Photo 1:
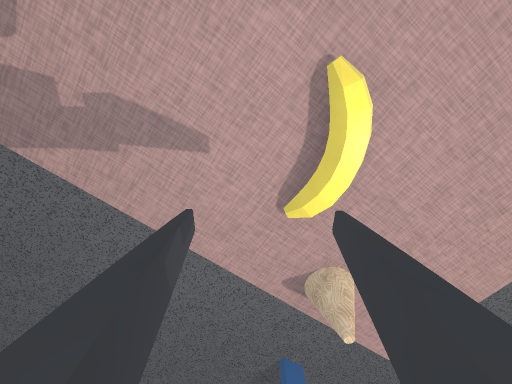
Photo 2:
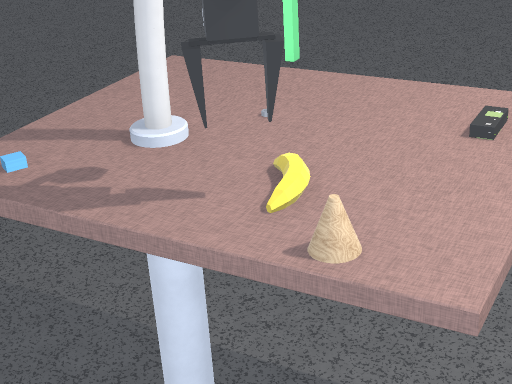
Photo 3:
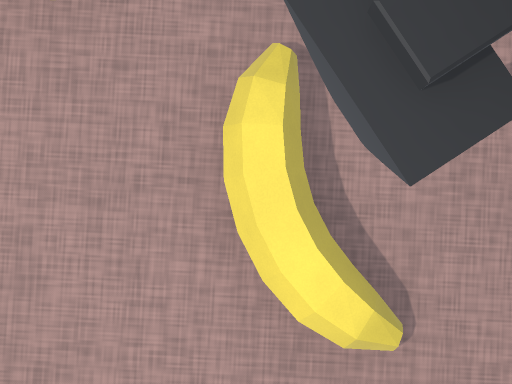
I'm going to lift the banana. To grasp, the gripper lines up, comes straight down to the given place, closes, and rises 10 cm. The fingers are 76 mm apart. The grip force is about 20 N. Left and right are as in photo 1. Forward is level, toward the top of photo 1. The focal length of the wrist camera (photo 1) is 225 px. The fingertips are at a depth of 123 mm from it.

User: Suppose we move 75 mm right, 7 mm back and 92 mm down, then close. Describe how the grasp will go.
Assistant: It's held firmly, and lifts cleanly.
